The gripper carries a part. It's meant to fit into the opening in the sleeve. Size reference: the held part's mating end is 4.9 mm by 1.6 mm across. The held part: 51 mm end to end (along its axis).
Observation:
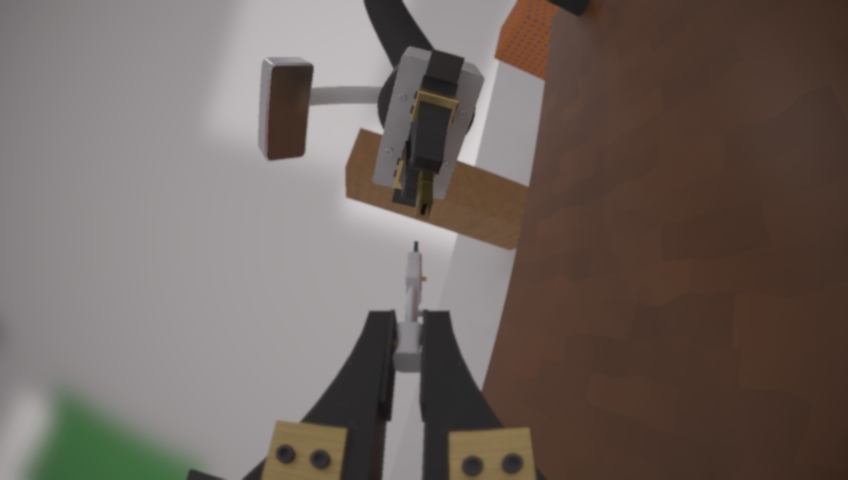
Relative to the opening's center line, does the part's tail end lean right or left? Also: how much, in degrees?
0.3° left
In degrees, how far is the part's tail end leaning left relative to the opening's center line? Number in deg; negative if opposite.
0.3
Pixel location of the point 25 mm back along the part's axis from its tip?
x=413, y=294
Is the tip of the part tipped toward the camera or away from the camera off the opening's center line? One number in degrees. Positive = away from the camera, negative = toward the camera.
-0.9
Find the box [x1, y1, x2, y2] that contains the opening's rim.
[419, 203, 428, 215]
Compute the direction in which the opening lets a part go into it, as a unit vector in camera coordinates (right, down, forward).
[0.02, -0.60, 0.80]
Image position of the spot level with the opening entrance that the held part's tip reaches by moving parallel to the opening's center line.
x=417, y=235
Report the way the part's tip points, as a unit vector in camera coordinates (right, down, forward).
[0.03, -0.61, 0.79]
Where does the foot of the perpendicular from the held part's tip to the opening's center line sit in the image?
x=423, y=219
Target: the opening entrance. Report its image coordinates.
x=424, y=209
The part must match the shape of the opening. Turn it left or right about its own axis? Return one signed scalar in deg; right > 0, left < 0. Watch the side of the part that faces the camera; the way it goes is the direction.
15.7
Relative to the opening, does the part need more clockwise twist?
Yes.
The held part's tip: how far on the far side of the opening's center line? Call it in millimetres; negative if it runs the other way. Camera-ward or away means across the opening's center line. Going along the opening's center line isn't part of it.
12
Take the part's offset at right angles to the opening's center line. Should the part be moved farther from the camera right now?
No
